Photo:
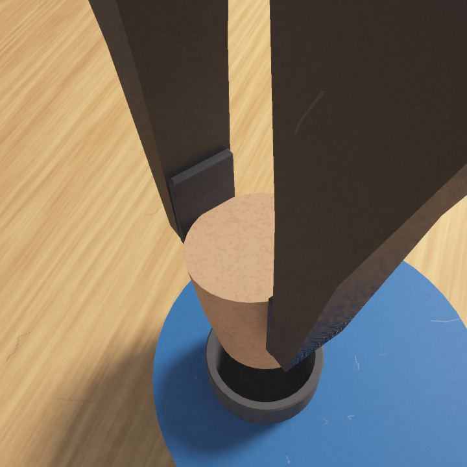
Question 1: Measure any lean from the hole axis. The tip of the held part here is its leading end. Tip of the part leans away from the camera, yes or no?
No
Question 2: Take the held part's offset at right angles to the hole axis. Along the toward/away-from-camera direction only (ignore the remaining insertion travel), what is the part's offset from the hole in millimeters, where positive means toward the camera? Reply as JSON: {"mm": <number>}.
{"mm": 1.6}
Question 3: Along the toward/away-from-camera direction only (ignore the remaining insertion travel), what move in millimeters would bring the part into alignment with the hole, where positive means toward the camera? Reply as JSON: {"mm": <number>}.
{"mm": -1.6}
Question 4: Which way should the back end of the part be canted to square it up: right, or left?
It should be canted right.
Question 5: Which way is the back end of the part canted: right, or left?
It's canted left.
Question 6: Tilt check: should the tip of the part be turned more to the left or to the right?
left
